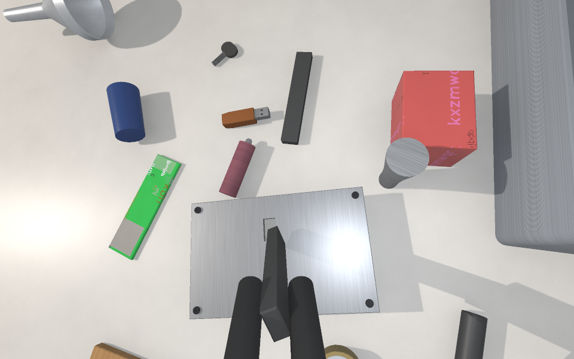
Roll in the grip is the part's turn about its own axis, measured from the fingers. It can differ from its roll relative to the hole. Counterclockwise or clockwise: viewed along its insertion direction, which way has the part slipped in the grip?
It has slipped counterclockwise in the grip.
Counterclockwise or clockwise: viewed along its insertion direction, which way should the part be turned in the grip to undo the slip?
It should be turned clockwise in the grip.
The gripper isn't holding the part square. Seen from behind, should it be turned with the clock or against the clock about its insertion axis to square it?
It should be turned with the clock.
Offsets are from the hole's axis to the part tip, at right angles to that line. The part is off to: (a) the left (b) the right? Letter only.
b
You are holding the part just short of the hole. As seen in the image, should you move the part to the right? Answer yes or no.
No
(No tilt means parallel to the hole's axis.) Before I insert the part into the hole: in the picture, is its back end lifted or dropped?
Dropped
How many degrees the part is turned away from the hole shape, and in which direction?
17.0° counterclockwise
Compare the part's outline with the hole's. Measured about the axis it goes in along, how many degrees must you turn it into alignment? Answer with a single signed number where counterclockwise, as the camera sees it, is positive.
-17.0 degrees
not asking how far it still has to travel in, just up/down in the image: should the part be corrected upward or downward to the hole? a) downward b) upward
b
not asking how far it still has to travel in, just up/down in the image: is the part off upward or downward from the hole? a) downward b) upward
a
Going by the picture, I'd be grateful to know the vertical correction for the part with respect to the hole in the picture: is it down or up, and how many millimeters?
Up, 4.8 mm
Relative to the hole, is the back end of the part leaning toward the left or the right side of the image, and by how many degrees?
Toward the right side, 10.3 degrees
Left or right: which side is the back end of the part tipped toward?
Right
